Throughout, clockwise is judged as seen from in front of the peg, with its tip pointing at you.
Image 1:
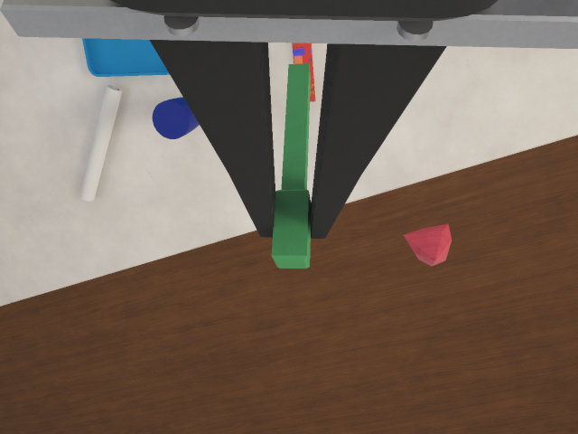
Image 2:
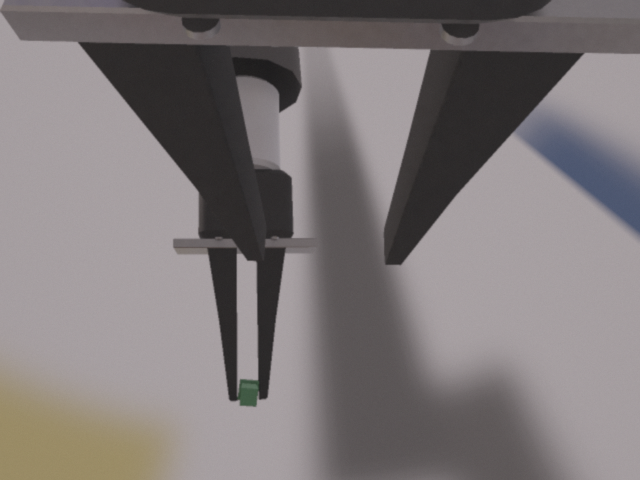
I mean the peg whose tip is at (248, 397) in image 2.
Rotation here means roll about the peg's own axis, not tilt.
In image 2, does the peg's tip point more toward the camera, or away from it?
toward
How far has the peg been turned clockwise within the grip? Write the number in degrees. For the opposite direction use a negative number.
7
